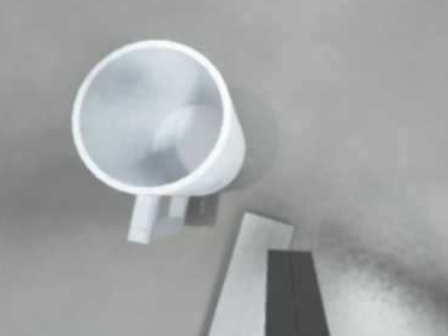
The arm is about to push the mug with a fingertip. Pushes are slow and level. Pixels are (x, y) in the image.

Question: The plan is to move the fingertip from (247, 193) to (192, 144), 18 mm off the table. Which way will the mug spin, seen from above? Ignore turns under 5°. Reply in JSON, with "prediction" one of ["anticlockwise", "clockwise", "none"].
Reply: {"prediction": "anticlockwise"}
